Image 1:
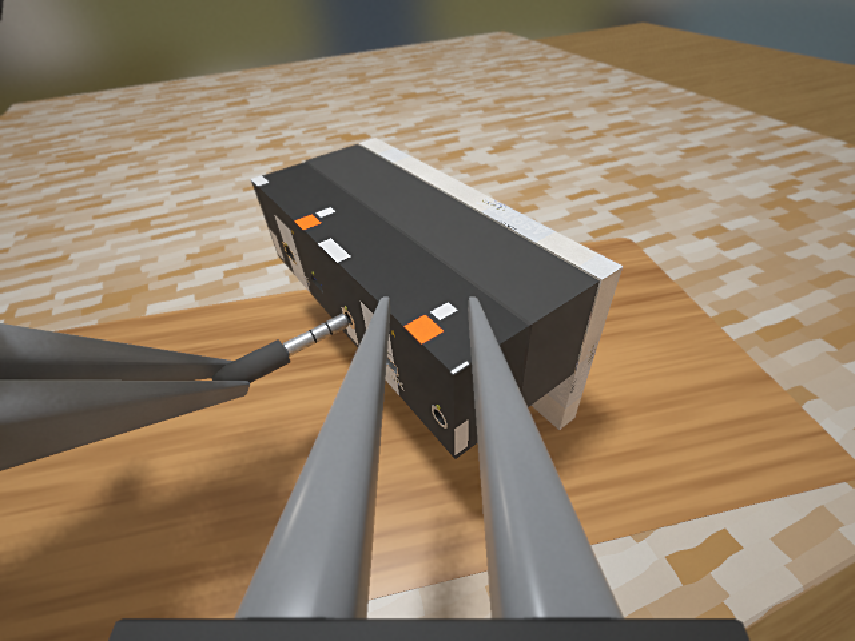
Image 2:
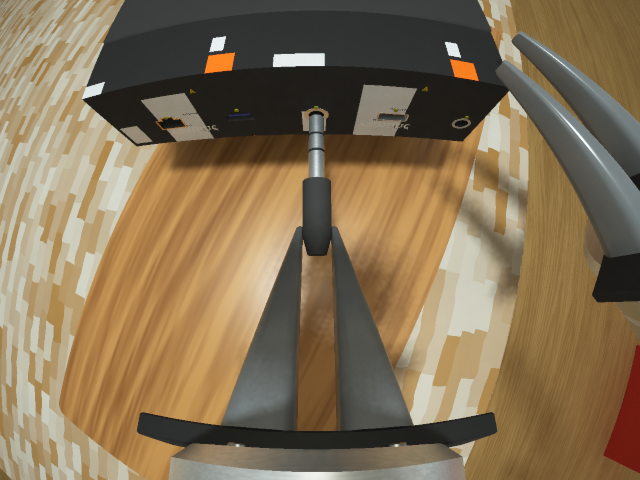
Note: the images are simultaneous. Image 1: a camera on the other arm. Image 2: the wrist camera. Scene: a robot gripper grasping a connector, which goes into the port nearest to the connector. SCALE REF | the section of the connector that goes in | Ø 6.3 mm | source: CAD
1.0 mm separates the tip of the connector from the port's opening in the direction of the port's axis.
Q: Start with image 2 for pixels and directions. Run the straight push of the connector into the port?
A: Yes. It's lined up and straight, so push it straight in.
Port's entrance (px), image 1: x=348, y=318
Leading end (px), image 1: x=346, y=319
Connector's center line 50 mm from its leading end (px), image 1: x=237, y=374
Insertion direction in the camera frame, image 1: [0.80, -0.44, 0.41]
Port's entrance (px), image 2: x=316, y=114
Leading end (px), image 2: x=316, y=116
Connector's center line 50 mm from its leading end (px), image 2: x=317, y=231
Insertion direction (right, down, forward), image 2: [0.00, -0.99, 0.15]
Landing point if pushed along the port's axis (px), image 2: x=316, y=114
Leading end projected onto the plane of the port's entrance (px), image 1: x=348, y=318
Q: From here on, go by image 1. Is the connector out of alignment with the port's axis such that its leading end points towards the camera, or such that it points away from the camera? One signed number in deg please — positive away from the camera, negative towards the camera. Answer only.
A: 0
